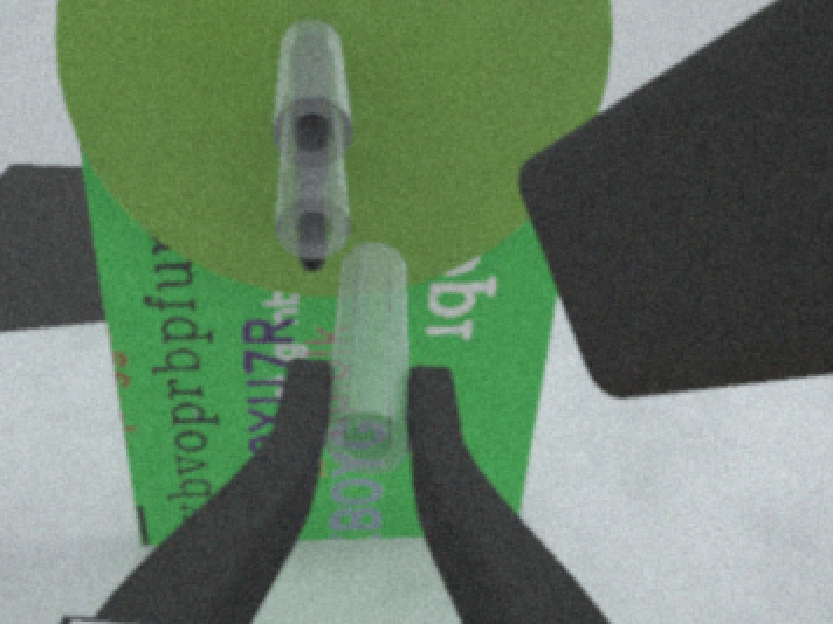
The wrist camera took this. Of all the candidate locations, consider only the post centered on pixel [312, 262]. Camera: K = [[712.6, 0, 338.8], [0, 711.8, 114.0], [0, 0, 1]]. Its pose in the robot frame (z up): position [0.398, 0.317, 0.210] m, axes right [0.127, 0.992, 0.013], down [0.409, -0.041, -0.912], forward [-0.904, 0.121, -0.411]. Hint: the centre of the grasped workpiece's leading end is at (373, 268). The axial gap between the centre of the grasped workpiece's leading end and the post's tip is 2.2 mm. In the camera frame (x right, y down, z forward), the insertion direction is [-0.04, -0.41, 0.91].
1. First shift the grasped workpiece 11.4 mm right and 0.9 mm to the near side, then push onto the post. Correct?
No. That move goes the wrong way. Swing the grasped workpiece's rear end 6° right, pivoting on its leading end. Shift the grasped workpiece 11.4 mm left and 0.9 mm to the near side. Then guide it straight on.
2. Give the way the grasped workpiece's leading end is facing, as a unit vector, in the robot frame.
[-0.98, 0.19, 0.00]
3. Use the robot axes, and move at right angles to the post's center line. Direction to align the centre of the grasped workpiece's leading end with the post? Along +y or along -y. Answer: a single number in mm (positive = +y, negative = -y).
-11.4
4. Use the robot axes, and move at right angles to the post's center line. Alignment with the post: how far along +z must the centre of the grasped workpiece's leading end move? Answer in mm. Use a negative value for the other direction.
0.0
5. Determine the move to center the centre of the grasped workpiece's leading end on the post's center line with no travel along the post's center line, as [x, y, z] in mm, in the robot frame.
[-1.0, -11.4, 0.0]
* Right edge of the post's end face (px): (324, 261)
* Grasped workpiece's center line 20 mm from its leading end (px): (370, 343)
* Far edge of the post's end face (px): (313, 272)
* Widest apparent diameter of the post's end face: 25 px
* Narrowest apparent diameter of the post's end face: 20 px
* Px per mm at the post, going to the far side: 4.4
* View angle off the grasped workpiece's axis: 36°
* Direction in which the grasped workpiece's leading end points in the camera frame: [0.07, -0.41, 0.91]
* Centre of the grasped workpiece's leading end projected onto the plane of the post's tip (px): (372, 261)
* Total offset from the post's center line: 11.5 mm
